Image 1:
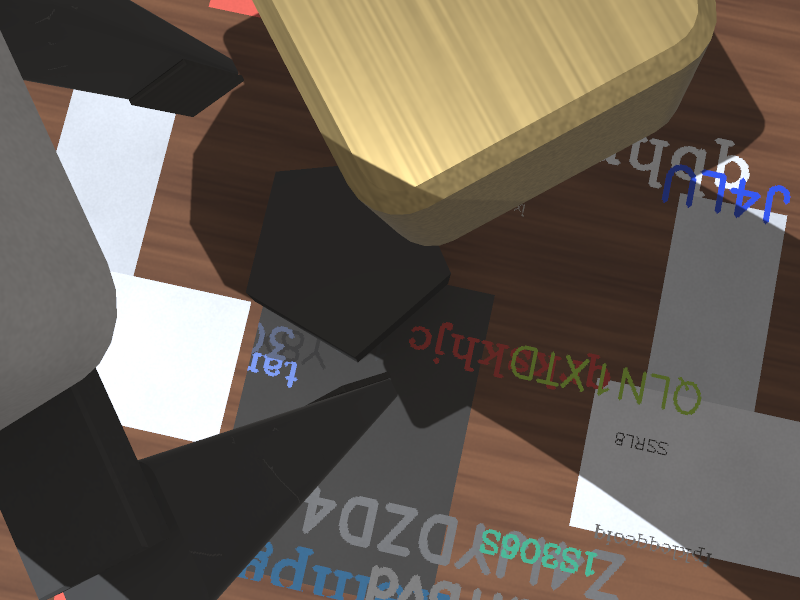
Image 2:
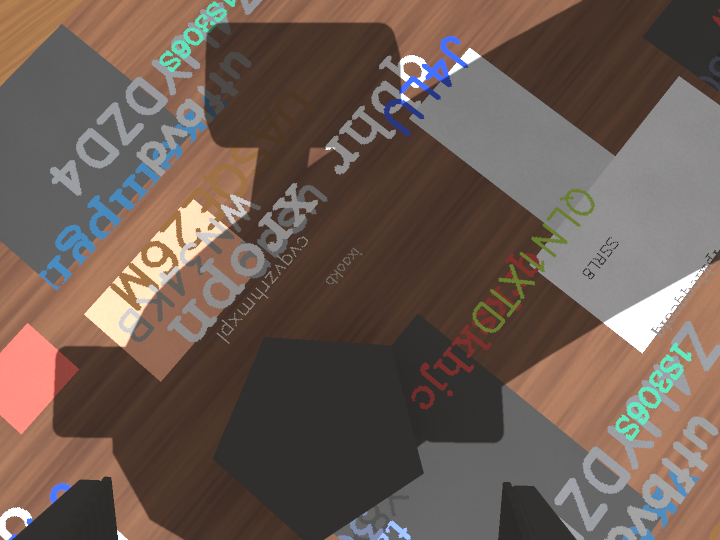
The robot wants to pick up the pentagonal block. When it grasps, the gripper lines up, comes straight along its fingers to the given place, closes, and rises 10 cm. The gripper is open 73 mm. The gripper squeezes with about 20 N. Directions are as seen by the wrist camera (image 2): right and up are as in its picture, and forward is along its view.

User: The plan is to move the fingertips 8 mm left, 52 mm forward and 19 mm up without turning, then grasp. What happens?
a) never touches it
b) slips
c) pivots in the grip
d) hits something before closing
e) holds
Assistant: e

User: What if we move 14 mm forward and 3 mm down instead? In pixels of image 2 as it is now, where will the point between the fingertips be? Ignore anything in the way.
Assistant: (313, 499)

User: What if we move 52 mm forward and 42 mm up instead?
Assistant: (323, 287)
